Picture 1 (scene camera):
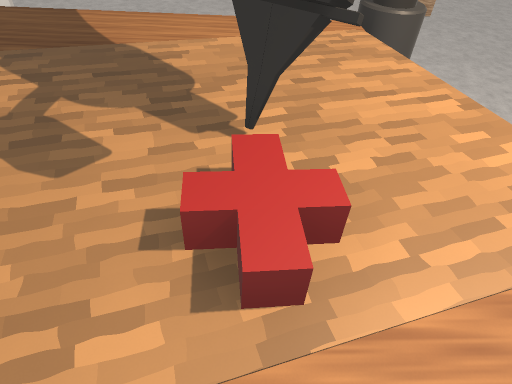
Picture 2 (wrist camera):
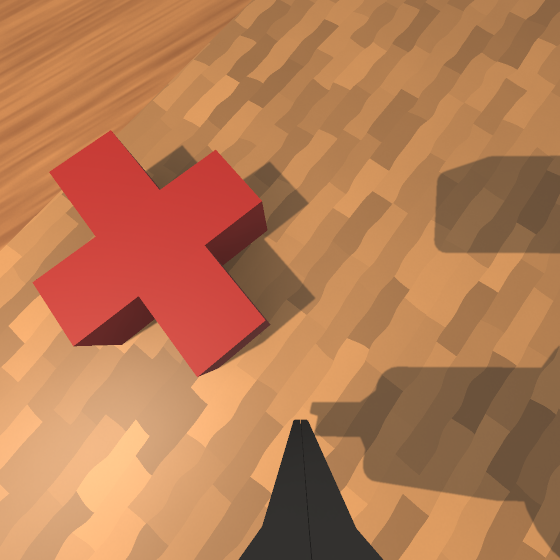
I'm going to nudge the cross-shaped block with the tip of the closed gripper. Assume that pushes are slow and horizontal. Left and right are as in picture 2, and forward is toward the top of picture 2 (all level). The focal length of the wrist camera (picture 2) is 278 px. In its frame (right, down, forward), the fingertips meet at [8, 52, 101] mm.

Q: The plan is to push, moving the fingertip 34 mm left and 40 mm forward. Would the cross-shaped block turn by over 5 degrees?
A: No
